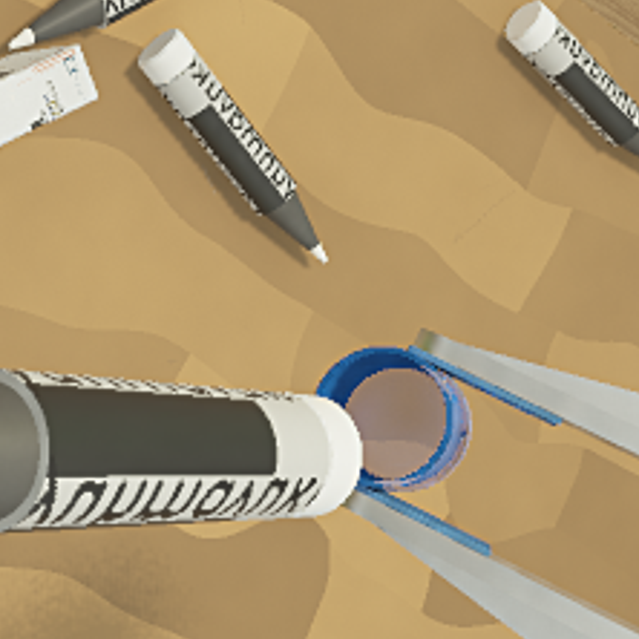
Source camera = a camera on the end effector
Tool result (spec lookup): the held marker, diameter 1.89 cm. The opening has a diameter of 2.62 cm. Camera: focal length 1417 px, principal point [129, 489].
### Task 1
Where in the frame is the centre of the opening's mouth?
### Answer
[380, 417]
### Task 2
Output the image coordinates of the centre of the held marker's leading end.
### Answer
[310, 456]
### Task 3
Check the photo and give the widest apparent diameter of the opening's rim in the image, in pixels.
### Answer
130
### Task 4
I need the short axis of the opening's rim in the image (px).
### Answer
127
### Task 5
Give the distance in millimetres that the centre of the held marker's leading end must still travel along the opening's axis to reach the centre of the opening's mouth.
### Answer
Unclear from nearly end-on: probably 46 to 77 mm. A side view would help.
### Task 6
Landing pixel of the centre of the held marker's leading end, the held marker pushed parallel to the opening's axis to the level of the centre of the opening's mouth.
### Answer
[360, 460]
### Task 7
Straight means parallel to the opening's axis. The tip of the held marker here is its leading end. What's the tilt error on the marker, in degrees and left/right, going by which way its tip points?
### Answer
21° right
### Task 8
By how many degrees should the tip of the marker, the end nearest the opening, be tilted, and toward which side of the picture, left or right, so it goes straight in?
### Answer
21° to the left
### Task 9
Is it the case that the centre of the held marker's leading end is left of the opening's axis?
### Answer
Yes
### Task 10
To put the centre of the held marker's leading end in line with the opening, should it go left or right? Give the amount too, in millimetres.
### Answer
4 mm right
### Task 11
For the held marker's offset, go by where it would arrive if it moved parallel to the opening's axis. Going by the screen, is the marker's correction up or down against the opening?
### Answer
The correction is up on the screen.
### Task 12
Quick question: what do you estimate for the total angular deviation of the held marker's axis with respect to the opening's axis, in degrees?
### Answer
21
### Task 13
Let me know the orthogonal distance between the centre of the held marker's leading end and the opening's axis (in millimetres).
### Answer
10
